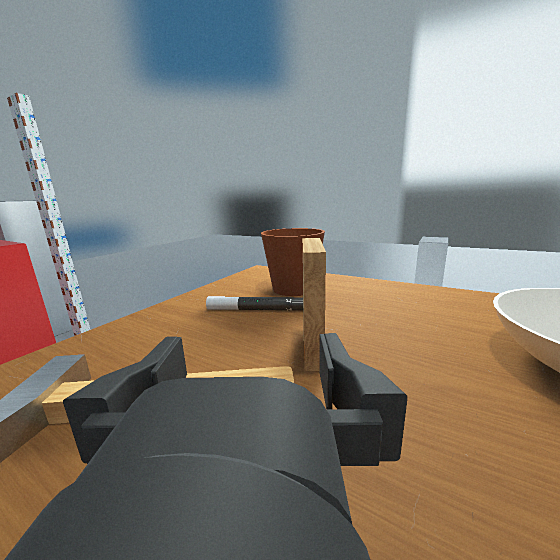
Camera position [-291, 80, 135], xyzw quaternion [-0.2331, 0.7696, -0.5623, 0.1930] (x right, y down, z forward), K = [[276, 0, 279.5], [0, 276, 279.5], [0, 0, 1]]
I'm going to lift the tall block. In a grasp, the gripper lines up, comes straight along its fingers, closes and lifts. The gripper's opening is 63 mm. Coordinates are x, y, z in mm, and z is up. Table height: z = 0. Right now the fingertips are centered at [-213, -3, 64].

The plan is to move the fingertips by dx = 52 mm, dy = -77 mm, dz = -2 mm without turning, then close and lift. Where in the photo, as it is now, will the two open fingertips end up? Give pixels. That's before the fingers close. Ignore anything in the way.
[226, 292] and [305, 290]

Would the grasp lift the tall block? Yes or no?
No

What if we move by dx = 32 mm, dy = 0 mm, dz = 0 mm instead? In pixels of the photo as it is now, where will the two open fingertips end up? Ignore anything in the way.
[147, 338] and [265, 335]

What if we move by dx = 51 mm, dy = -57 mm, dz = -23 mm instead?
[210, 327] and [293, 325]

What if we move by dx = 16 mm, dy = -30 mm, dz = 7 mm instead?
[209, 312] and [318, 309]

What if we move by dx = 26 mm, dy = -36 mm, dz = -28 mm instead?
[212, 355] and [308, 353]

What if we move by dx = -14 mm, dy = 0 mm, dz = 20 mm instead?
[198, 324] and [349, 321]

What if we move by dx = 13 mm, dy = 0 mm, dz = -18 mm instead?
[173, 378] and [295, 376]

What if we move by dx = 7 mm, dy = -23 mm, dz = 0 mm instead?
[211, 332] and [326, 329]
